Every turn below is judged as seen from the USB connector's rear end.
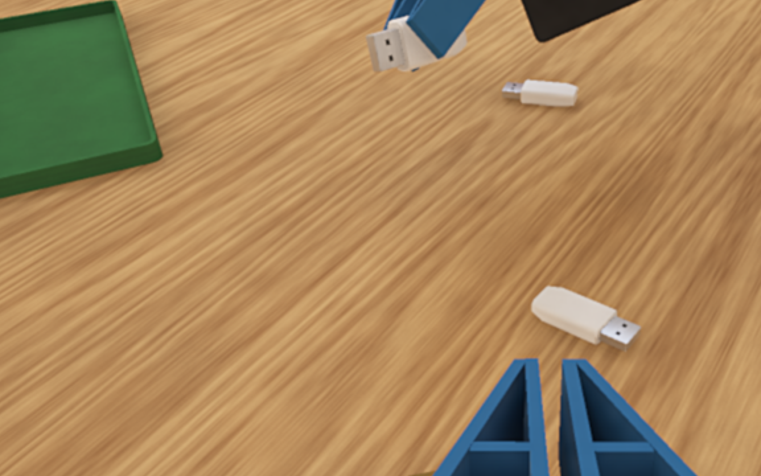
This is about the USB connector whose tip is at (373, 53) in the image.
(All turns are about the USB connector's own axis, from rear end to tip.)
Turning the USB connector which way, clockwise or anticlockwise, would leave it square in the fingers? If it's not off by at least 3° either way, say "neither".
Clockwise
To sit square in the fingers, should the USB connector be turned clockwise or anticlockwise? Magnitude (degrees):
Clockwise, 17°
